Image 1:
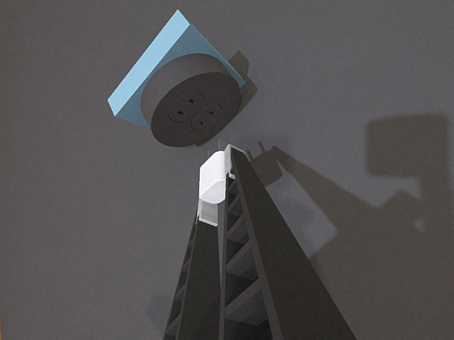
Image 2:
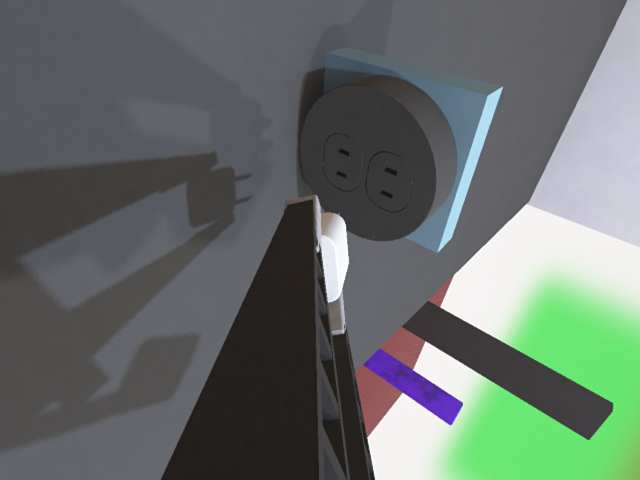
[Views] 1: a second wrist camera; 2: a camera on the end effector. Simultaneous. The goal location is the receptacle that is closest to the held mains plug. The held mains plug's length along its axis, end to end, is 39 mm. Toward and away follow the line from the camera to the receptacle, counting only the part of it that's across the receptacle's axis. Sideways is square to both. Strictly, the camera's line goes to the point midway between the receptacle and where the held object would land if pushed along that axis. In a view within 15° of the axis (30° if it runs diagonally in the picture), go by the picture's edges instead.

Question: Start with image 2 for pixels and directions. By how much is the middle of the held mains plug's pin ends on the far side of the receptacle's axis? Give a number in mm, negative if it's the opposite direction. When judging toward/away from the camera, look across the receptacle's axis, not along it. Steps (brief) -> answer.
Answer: Image 2: tip at (333, 227), receptacle at (388, 182)
Image 1: tip at (217, 146), receptacle at (187, 107)
Let g be the gap along the axis, d the offset away from image 2's camera, and s the offset downward in image 2
s ≈ 2.3 mm
In image 2 it looks 28.9 mm out along the axis: 0.62 g + 0.79 d - 0.01 s = 28.9
In image 1 it looks 3.6 mm across the axis (right is positive): 0.96 d + 0.29 s = 3.6
Solving: g = 42.8 mm, d = 3.1 mm
Answer: 3.1

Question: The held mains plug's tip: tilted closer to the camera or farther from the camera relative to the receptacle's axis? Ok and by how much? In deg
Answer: 28° farther

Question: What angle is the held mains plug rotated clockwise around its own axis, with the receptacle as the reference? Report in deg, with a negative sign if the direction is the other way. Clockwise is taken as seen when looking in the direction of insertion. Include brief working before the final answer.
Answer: Across its tip, its midline runs from (326, 227) to (340, 227)
Matched to the receptacle, that would run from (326, 225) to (340, 229)
So it's rolled about 15° counterclockwise
Answer: -15

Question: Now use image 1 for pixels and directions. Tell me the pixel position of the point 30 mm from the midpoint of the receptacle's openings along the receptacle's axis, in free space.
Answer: (204, 136)

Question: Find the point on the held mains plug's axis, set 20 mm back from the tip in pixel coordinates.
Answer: (217, 168)

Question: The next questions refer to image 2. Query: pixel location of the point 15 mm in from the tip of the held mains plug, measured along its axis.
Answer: (327, 242)

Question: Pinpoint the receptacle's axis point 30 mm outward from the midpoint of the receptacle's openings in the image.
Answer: (352, 207)

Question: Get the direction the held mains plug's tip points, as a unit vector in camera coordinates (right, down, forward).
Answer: [0.19, -0.40, 0.90]

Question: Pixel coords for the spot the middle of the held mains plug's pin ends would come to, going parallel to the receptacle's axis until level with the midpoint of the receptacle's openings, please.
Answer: (386, 189)

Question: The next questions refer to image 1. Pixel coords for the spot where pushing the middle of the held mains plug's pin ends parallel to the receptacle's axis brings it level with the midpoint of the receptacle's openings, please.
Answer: (190, 104)

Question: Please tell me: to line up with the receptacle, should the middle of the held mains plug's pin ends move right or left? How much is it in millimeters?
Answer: 3.6 mm left

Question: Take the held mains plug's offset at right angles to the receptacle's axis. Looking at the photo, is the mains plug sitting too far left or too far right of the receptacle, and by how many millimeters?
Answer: Too far right, 3.6 mm
